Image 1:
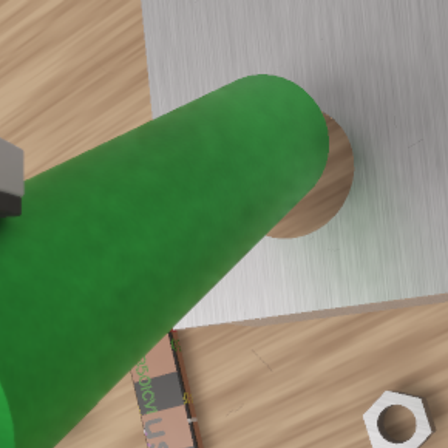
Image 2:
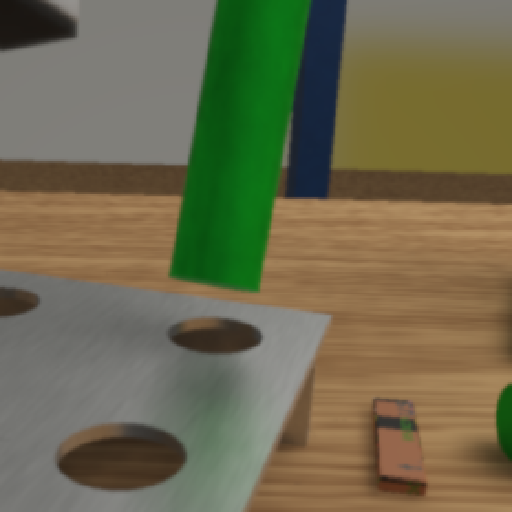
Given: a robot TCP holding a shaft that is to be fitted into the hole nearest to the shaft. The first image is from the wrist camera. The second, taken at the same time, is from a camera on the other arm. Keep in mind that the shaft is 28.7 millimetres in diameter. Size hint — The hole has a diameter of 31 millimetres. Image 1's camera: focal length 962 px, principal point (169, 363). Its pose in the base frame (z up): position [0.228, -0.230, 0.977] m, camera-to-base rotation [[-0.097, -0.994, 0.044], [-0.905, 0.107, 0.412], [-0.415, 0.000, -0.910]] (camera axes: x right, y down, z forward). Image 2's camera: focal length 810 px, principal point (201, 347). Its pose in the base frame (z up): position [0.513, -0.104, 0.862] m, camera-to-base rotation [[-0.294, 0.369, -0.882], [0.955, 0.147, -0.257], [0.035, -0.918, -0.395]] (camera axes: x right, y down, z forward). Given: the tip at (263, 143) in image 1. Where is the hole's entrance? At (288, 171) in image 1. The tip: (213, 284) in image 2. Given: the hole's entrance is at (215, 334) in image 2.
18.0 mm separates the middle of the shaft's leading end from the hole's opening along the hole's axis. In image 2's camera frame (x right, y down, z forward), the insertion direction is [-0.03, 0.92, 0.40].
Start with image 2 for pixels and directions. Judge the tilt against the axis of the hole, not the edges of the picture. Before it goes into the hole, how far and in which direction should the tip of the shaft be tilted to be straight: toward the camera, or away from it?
22° away from the camera
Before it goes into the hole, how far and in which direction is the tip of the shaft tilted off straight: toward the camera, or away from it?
22° toward the camera
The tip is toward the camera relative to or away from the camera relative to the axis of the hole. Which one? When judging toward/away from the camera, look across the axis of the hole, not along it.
toward
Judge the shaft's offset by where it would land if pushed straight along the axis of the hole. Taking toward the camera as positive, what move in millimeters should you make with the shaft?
-2.6 mm
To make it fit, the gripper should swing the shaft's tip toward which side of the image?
Right
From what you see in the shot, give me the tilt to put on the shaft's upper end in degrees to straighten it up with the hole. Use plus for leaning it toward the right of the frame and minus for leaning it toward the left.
-7°
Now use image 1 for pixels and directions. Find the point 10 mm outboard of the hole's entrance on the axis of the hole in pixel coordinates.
(274, 163)
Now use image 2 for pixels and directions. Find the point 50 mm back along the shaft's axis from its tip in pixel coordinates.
(241, 125)
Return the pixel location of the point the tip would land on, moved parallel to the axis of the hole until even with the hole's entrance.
(211, 337)
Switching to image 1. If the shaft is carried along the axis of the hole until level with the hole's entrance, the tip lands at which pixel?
(288, 159)
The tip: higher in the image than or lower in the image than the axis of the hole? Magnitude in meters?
higher, 0.0029 m
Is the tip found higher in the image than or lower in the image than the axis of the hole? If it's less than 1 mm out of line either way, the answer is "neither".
higher
